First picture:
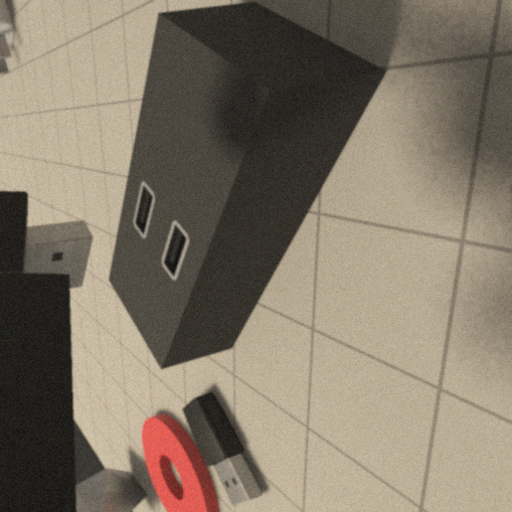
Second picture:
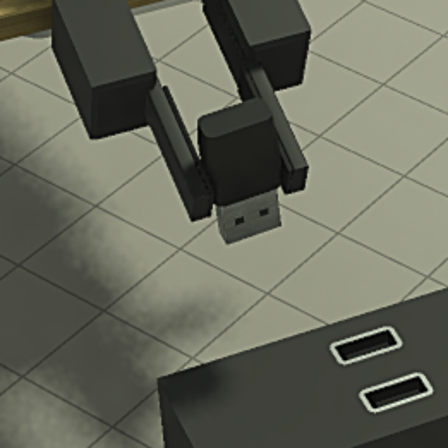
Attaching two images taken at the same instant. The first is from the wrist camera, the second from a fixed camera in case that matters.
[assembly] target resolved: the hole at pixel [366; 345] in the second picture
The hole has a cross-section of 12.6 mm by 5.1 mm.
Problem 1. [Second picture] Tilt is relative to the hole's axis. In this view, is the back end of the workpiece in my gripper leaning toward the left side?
Yes
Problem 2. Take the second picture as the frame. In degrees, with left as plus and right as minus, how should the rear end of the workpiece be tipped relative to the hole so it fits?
-3°
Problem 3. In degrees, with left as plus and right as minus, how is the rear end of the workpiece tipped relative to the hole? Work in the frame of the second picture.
+3°
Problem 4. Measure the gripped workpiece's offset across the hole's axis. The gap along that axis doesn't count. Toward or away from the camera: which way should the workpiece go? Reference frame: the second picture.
Toward the camera
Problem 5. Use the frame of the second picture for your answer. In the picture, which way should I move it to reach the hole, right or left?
right
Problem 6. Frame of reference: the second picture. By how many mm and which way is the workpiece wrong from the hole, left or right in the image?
23 mm left
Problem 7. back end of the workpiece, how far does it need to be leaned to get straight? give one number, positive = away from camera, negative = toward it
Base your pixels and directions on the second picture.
+4°
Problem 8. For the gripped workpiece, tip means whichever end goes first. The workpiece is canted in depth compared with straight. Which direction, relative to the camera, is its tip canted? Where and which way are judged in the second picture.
Away from the camera
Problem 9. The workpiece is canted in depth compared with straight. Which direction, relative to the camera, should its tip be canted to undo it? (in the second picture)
Toward the camera
